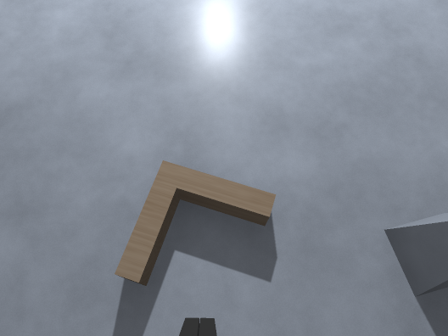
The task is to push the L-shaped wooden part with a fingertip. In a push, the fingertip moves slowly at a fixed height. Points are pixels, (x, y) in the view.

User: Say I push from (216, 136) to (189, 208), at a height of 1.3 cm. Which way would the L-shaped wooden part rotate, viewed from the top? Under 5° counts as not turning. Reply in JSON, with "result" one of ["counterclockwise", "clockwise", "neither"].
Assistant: {"result": "neither"}
